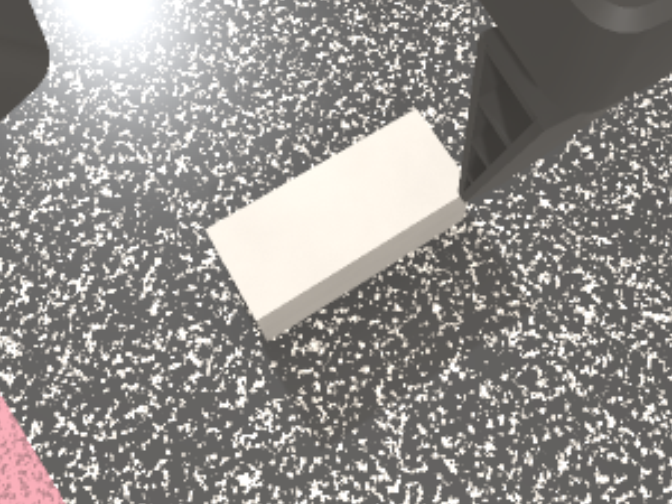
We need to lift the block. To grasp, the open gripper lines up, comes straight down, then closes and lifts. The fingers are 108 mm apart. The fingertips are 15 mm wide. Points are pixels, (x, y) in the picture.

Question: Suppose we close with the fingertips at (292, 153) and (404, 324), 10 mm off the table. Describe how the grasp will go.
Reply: It's held firmly, and lifts cleanly.
